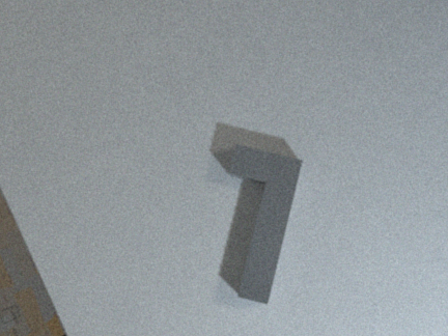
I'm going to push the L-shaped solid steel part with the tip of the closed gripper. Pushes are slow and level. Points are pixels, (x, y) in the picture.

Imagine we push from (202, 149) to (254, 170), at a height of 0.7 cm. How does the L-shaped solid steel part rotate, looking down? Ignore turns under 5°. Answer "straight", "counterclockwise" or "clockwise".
clockwise
